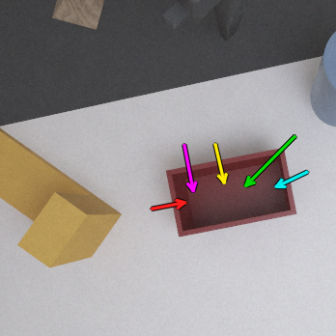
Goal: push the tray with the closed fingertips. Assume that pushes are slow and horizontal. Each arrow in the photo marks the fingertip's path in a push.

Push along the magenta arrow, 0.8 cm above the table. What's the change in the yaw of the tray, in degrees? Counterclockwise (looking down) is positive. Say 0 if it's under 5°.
27
